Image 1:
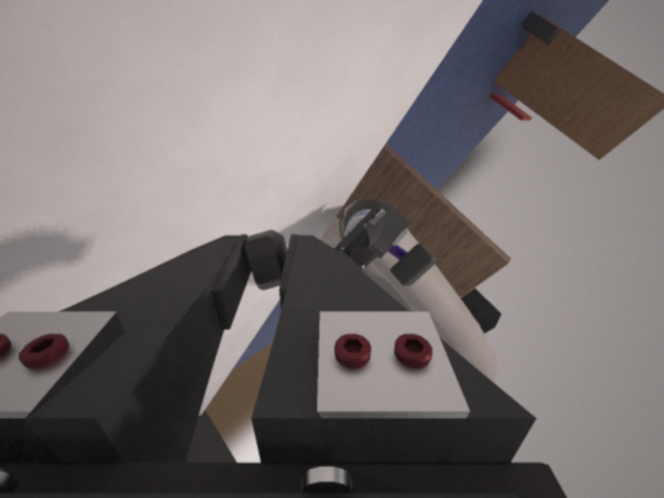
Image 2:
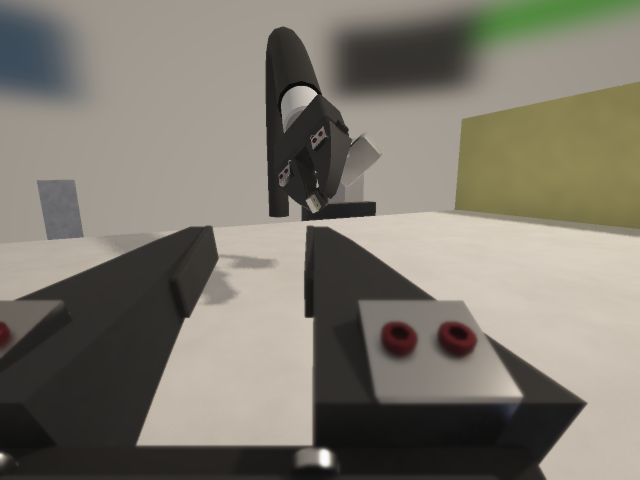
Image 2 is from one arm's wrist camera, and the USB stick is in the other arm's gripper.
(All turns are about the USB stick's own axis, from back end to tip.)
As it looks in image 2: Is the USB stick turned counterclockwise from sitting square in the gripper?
no

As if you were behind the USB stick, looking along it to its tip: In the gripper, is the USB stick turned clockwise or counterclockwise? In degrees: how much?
counterclockwise, 16 deg

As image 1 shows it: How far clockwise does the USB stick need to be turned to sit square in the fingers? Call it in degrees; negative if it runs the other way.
+16
